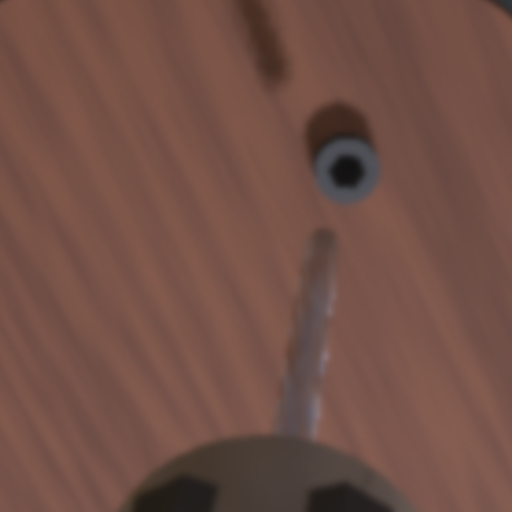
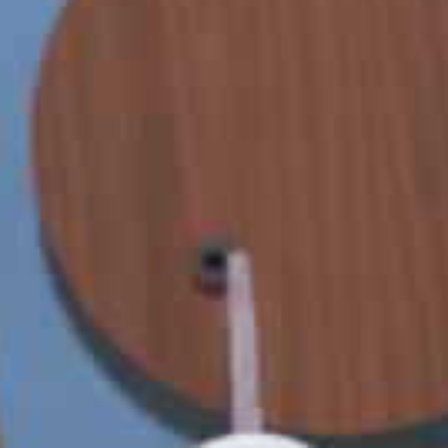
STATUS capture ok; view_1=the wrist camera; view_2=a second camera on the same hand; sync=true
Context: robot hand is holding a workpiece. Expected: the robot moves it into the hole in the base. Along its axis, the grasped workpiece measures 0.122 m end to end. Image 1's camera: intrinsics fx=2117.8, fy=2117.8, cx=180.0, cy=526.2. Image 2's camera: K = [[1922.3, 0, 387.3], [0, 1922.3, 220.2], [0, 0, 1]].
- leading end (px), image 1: (322, 242)
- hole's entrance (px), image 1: (347, 171)
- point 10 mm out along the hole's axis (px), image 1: (355, 201)
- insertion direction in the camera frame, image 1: [0.00, -0.42, 0.91]
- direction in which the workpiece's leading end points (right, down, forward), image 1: [0.10, -0.40, 0.91]
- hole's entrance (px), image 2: (214, 263)
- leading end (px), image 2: (238, 260)
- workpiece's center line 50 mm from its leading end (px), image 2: (246, 421)
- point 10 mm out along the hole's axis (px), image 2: (207, 286)
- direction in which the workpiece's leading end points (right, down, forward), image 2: [-0.09, -0.34, 0.94]
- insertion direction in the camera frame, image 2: [0.00, -0.29, 0.96]
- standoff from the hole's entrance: 8 mm
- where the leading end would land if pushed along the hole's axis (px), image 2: (243, 243)
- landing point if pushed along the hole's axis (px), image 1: (317, 217)

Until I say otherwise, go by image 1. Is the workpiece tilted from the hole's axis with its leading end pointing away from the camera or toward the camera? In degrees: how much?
away, 2°

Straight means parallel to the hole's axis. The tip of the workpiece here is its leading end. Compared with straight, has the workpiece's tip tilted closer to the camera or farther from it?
Farther from the camera.

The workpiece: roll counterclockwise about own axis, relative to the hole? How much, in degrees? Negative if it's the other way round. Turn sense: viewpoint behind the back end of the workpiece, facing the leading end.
-4

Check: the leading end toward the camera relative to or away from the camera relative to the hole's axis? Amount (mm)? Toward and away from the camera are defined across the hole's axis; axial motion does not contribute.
away, 4 mm

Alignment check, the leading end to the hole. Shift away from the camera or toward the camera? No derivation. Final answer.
toward

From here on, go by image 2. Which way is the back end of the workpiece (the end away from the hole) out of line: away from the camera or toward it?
Away from the camera

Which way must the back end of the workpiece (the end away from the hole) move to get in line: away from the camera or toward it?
Toward it
